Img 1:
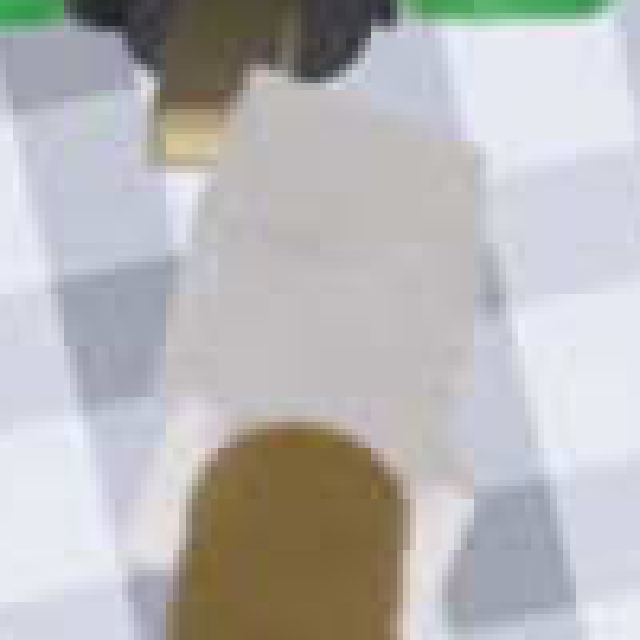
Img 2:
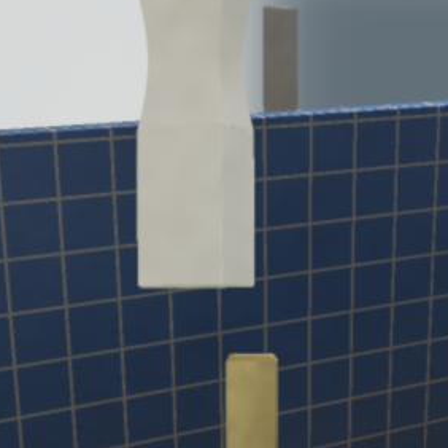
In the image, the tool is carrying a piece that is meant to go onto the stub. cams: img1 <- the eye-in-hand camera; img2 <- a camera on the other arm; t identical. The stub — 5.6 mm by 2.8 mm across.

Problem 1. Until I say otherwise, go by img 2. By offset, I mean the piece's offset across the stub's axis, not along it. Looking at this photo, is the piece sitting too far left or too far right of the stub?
It's sitting too far left.
